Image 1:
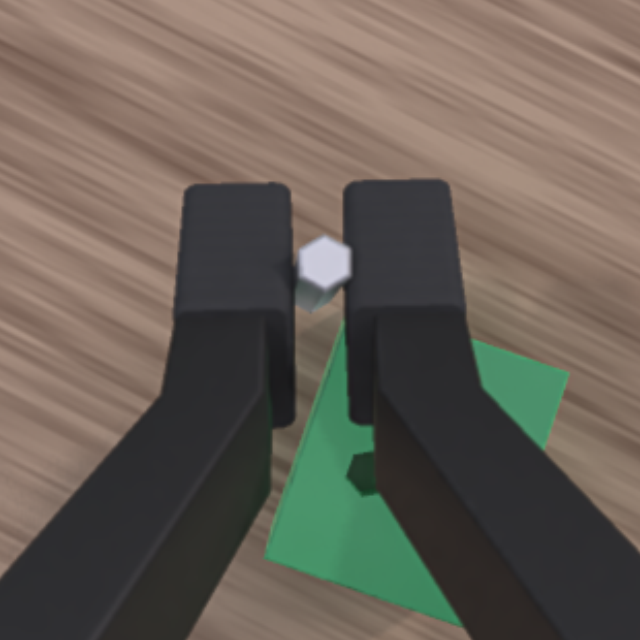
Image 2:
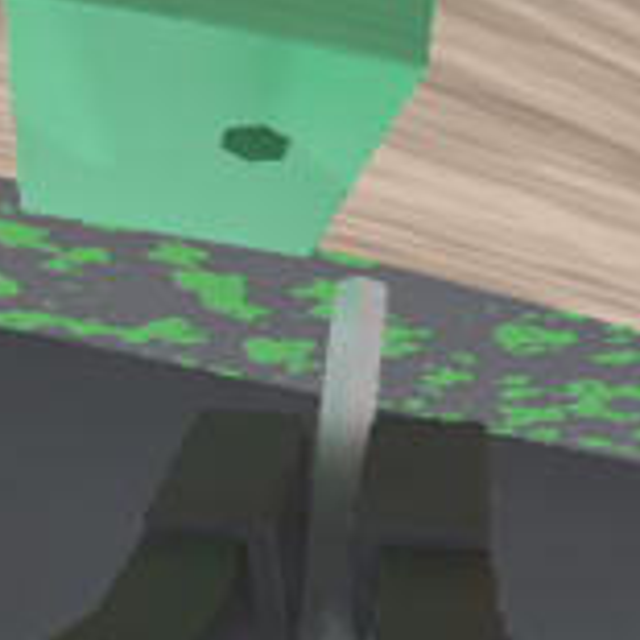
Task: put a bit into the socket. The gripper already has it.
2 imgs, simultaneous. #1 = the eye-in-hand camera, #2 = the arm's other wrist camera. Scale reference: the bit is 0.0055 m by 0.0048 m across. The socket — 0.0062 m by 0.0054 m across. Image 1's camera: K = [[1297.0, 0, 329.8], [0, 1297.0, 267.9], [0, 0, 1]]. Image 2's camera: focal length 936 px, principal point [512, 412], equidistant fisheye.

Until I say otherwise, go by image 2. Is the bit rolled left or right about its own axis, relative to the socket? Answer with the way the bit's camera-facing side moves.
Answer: left
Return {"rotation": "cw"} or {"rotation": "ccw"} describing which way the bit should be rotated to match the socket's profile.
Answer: {"rotation": "cw"}
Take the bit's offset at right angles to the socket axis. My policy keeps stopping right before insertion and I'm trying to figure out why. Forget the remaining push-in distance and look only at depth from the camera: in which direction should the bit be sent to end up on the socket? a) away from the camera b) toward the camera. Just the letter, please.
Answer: b
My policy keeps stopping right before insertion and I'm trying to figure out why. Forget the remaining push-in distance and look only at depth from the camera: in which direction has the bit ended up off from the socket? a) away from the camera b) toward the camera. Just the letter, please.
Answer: a
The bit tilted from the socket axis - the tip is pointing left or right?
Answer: right
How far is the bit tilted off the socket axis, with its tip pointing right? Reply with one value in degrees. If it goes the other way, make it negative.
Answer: +2
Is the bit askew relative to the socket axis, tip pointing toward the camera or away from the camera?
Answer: toward
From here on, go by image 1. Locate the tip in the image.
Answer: [310, 291]
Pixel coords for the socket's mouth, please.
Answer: [369, 473]
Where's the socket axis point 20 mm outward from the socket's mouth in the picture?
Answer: [377, 490]
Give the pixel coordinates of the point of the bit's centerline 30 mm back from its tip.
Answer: [320, 270]
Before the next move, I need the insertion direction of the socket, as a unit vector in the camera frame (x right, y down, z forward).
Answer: [-0.01, 0.06, 1.00]
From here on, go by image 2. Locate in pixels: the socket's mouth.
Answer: [255, 144]
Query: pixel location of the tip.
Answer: [362, 285]
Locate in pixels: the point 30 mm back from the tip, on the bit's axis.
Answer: [330, 594]
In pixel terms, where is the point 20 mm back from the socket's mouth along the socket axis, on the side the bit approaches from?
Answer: [221, 392]
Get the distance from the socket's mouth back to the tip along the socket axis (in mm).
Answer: 2.2 mm
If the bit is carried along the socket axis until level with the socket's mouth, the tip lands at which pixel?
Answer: [364, 264]
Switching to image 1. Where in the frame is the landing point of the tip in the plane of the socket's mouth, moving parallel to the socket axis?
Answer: [310, 292]
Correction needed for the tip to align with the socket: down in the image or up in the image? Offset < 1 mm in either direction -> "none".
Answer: down
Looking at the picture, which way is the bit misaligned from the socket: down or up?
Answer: Up
